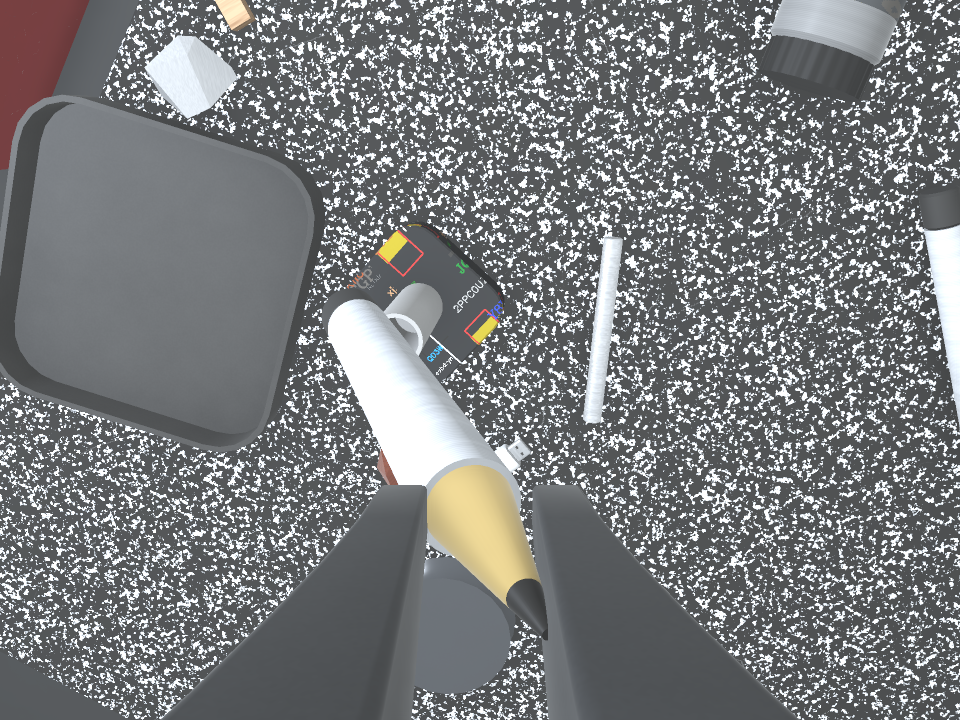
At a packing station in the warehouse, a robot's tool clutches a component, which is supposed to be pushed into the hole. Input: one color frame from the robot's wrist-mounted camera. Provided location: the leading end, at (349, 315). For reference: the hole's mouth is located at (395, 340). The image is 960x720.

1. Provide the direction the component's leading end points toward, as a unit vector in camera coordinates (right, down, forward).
[-0.28, -0.27, 0.92]
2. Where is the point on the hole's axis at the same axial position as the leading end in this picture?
(343, 414)
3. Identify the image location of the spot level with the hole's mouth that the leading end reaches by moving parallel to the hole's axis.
(401, 263)
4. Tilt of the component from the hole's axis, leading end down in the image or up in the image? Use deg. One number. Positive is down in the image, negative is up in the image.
-0.5
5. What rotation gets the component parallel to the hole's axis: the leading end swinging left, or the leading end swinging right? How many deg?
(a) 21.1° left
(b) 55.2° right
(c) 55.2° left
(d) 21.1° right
d
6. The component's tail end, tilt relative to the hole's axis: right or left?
Right
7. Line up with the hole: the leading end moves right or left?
Left
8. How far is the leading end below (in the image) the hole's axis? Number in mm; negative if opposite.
-26.5
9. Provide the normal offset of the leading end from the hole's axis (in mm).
26.7 mm
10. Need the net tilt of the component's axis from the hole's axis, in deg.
21.1°
